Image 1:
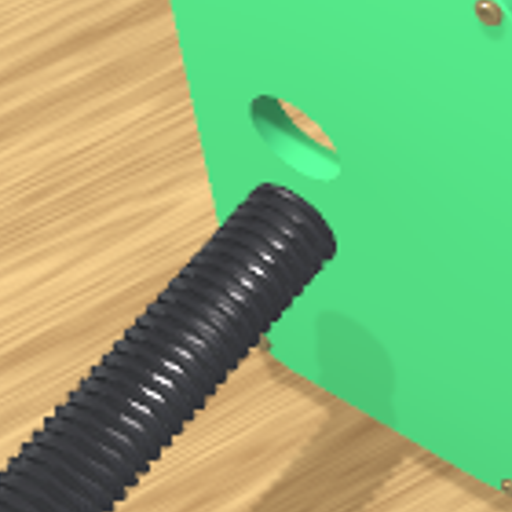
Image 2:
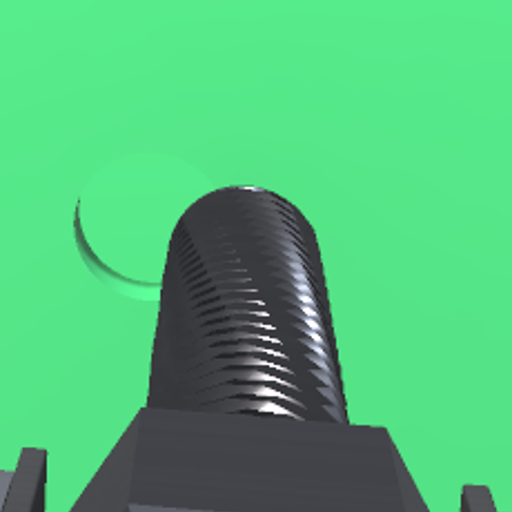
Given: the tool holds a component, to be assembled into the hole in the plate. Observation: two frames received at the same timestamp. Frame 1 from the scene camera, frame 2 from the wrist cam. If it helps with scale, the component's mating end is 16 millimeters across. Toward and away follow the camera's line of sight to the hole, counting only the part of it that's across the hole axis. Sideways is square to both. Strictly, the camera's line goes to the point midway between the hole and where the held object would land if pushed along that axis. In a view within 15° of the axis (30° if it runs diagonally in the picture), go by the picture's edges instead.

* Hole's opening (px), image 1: [294, 138]
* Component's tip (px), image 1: [296, 219]
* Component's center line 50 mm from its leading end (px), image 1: [80, 463]
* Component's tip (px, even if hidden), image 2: [242, 256]
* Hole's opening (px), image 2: [150, 227]
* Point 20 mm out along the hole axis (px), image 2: [139, 287]
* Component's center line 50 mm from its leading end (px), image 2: [247, 480]
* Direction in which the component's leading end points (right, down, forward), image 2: [0.10, -0.16, 0.98]
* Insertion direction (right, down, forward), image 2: [0.10, -0.16, 0.98]
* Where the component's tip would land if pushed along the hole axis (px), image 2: [241, 219]
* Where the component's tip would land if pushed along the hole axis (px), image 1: [347, 161]
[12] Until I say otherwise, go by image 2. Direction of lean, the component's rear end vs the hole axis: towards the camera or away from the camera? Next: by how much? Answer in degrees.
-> 0°
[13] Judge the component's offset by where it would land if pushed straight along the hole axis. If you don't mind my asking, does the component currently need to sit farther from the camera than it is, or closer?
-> farther
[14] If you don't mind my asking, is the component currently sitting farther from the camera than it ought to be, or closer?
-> closer
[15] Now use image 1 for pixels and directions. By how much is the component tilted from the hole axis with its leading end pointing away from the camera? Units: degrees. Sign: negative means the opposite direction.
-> 0
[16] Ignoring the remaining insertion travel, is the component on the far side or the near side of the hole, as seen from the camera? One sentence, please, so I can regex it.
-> It is on the near side.
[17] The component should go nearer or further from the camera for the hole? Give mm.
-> Further, 6 mm.
